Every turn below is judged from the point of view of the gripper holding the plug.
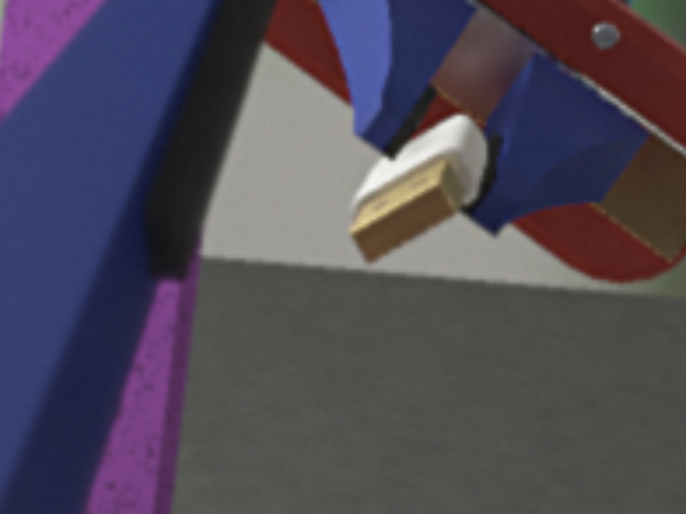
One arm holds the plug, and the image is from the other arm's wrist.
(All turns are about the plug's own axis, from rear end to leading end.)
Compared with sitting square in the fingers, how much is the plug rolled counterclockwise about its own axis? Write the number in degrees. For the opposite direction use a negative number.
+24
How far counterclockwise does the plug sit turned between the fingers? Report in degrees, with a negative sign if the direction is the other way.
+24
